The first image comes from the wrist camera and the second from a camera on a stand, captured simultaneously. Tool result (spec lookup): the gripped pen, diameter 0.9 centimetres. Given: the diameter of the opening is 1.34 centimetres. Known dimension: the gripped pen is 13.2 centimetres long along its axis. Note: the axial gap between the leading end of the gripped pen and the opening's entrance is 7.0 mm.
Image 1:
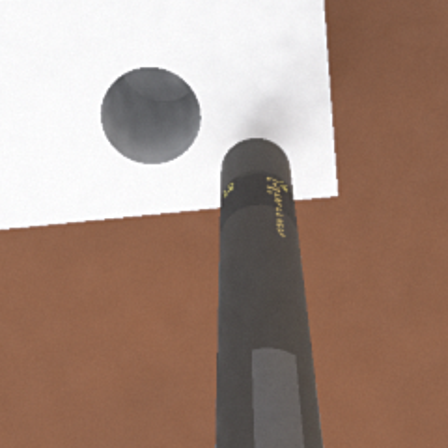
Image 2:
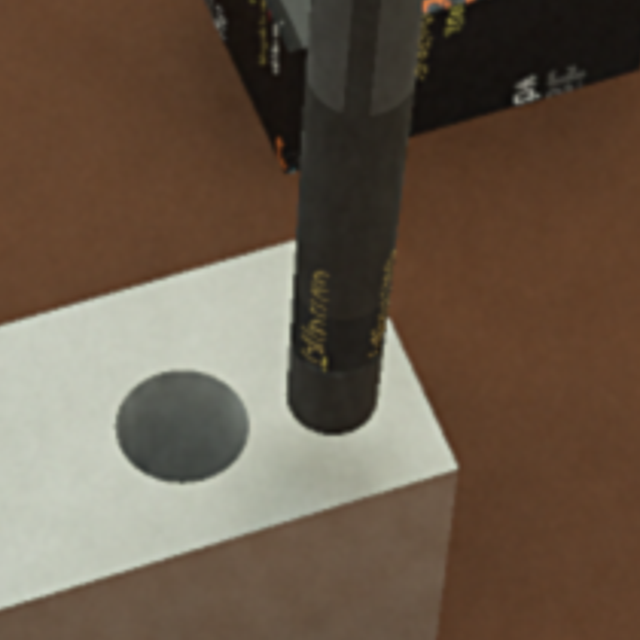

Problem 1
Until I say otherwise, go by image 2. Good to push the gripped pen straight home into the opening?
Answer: Not yet. Tilt the gripped pen's back end 3° to the far side, pivoting on its leading end. Shift the gripped pen 14.6 mm left. Then slide it straight in.
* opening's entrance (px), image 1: (150, 116)
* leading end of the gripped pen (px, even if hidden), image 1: (255, 168)
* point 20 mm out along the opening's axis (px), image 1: (141, 164)
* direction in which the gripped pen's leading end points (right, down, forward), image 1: [-0.01, -0.46, 0.89]
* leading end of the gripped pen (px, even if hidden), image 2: (331, 400)
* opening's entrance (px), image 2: (182, 426)
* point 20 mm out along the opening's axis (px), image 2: (180, 312)
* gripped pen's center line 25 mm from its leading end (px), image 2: (344, 262)
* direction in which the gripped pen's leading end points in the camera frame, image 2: [0.00, 0.48, 0.88]
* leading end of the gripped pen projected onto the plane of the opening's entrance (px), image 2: (329, 438)
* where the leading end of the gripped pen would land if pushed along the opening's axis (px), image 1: (254, 151)
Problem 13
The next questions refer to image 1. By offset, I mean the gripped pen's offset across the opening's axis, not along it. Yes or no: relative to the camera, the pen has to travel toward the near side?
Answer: Yes
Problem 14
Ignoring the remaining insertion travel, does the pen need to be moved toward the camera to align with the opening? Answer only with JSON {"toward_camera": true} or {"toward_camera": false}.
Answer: {"toward_camera": true}
